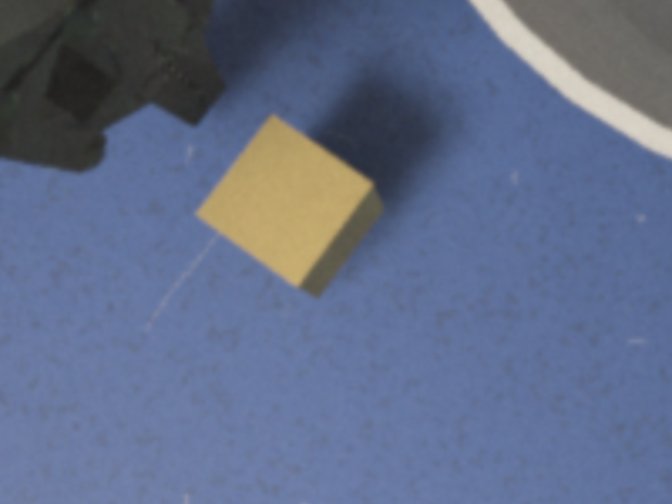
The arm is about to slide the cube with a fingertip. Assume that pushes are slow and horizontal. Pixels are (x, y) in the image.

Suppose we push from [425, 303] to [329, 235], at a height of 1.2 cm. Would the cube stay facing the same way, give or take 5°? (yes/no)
yes
